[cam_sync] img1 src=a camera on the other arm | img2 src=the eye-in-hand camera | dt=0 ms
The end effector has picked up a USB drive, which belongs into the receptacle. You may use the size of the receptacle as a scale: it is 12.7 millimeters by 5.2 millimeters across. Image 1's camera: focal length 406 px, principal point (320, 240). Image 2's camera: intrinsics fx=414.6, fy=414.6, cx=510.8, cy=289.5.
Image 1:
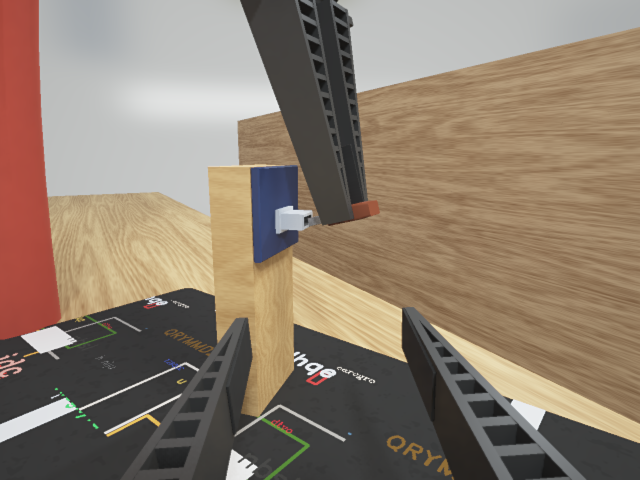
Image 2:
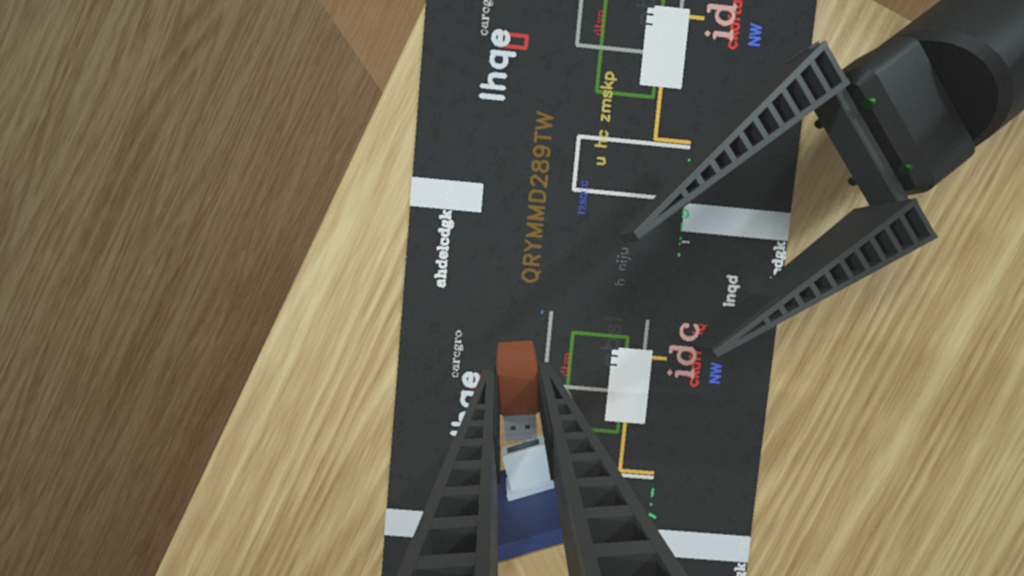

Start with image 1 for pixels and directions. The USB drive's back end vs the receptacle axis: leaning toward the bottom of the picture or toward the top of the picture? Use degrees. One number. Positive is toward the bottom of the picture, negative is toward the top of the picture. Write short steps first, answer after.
Tip at (313, 221)
30 mm back along its center line: (361, 210)
If it were straight, that would be at (366, 223)
The difference has a component of 12.5 px toward the top of the picture
At about 1.89 px/mm, that's 12.5 / 1.89 = 6.6 mm
Its back end leans asin(6.6 / 30) = 13° that way, so its tip points toward the bottom of the picture
Answer: -13

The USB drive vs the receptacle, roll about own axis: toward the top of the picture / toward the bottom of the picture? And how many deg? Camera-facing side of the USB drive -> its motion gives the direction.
Up, 2°

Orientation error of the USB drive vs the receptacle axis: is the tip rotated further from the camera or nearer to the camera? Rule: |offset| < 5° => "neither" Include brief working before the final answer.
If it were straight, the USB drive would be seen about 72° from end-on
It's seen about 57° from end-on
Its back end leans 72 - 57 = 15° nearer to the camera, so its tip points further from the camera
Answer: Further
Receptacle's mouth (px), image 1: (307, 220)
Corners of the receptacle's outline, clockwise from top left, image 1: (303, 217), (311, 214), (311, 223), (304, 226)
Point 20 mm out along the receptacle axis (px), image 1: (342, 222)
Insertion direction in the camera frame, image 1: [-0.95, -0.06, 0.30]
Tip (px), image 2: (520, 436)
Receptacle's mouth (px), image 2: (523, 445)
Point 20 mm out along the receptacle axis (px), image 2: (508, 395)
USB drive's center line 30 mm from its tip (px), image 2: (516, 365)
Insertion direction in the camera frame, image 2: [0.28, 0.96, 0.06]
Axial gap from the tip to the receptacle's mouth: 3.7 mm
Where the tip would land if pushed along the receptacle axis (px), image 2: (523, 445)
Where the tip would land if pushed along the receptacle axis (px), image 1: (307, 220)
